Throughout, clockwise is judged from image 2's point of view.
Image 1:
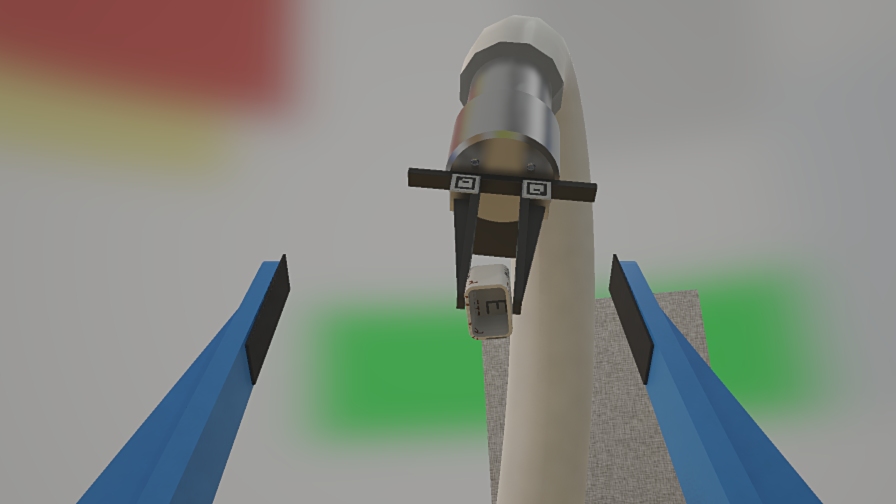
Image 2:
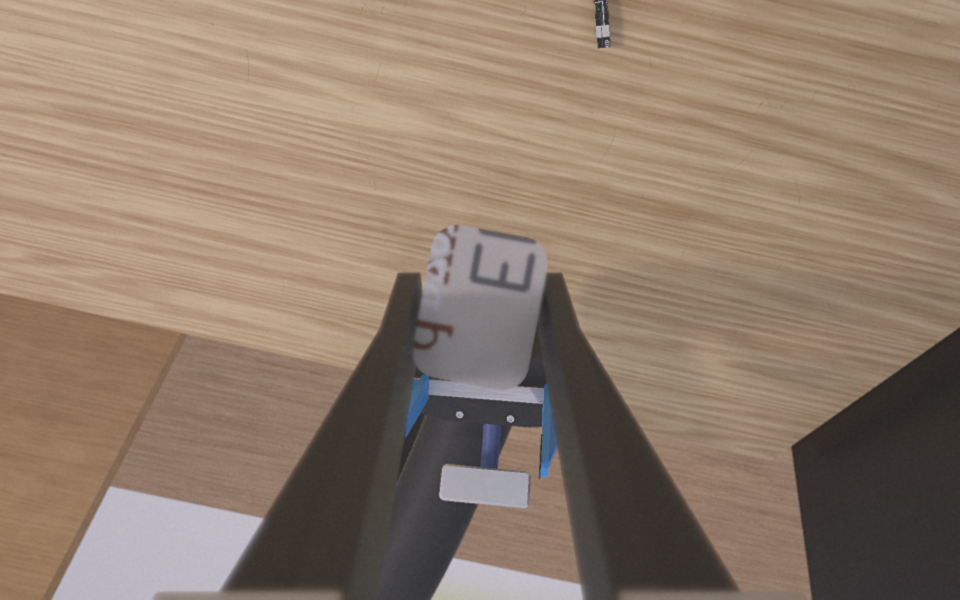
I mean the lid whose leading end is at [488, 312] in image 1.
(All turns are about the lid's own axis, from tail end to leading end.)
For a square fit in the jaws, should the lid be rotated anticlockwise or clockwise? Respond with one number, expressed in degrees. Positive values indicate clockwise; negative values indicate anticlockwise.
-11

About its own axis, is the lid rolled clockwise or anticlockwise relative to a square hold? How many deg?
Clockwise, 11 degrees
